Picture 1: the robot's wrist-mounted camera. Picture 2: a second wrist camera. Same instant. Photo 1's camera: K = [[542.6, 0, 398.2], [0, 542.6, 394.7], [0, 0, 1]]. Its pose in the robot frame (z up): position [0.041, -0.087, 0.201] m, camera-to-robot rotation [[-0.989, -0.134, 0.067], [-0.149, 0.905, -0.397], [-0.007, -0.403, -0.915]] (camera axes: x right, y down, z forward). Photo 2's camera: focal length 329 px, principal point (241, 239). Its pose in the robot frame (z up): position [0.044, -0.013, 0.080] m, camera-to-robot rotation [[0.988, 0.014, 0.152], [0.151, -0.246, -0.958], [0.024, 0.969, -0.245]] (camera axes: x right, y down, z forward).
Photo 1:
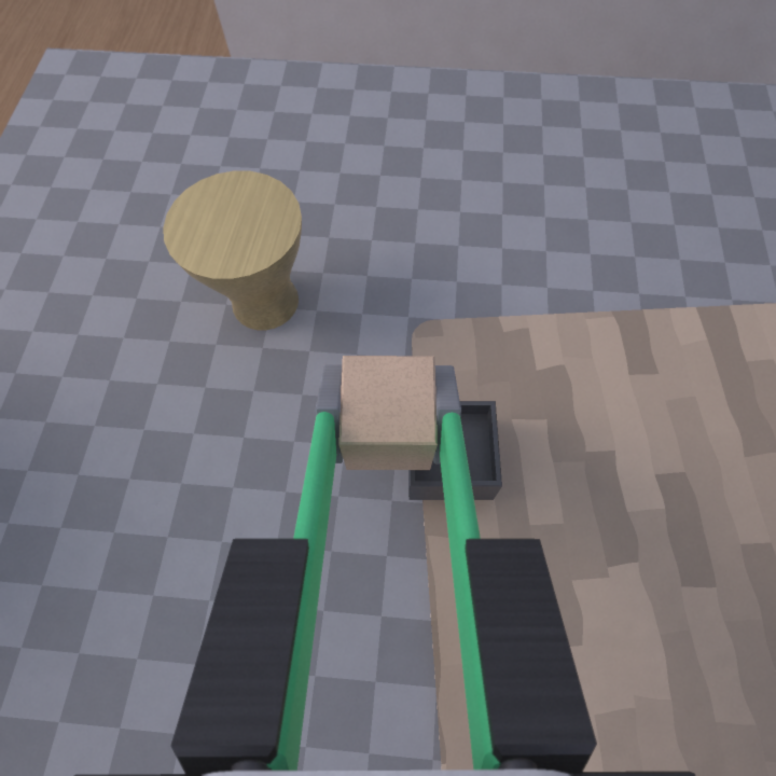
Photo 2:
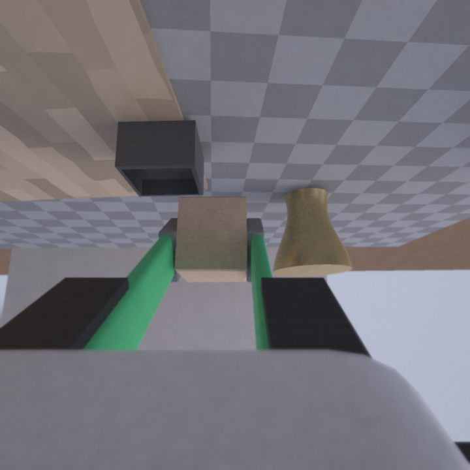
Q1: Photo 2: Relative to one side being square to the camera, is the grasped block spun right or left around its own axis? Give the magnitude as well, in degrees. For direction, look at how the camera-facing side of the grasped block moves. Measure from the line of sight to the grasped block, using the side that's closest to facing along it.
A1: 5° left
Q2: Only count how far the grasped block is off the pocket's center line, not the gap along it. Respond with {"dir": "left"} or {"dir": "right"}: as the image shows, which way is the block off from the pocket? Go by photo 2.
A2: {"dir": "right"}
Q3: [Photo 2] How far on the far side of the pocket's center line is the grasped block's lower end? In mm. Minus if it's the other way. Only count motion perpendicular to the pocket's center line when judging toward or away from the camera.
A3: -3.8
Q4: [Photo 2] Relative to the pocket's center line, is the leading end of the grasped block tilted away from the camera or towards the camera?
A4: Away
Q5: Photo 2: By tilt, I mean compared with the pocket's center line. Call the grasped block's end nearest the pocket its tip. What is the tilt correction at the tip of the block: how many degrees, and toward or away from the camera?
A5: 2° toward the camera
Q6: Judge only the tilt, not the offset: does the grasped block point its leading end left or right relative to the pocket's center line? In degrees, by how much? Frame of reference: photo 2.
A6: 2° right
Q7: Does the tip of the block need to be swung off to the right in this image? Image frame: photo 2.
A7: No.
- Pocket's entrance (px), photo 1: (453, 442)
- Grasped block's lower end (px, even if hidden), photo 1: (388, 430)
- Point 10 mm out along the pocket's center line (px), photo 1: (456, 432)
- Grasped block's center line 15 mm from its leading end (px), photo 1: (388, 415)
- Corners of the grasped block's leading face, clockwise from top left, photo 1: (351, 394), (426, 395), (427, 468), (348, 468)
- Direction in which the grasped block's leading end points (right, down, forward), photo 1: [-0.02, 0.37, 0.93]
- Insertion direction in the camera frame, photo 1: [0.01, 0.40, 0.92]
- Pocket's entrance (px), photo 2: (163, 183)
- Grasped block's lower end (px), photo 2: (215, 208)
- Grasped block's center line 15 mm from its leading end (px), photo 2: (214, 242)
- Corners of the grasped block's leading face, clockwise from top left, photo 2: (180, 196), (245, 196), (244, 218), (190, 218)
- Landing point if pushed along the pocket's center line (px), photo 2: (215, 181)
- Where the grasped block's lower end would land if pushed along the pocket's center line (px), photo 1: (389, 443)
